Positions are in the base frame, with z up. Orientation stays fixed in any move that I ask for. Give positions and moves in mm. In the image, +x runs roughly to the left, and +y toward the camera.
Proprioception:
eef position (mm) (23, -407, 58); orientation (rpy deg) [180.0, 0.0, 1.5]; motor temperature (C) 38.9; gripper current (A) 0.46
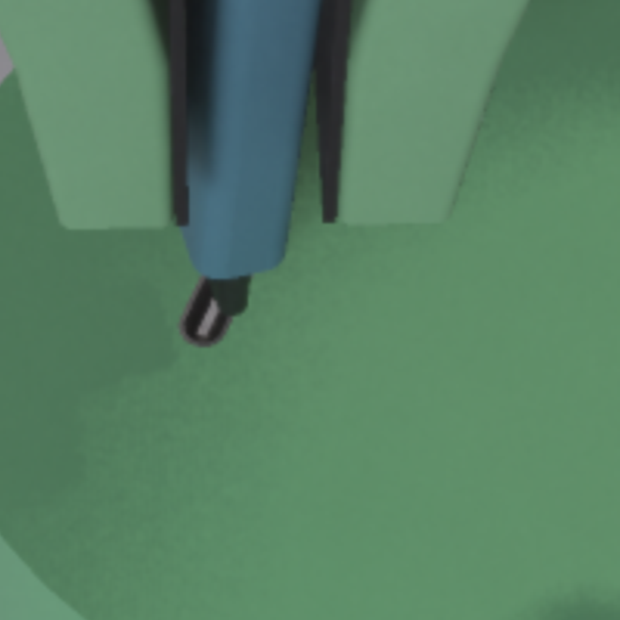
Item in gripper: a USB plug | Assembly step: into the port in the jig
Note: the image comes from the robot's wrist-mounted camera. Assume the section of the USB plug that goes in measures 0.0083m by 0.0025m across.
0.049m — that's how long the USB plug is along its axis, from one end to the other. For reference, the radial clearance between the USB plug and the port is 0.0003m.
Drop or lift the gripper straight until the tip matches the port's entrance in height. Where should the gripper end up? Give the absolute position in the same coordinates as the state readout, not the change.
(23, -407, 52)
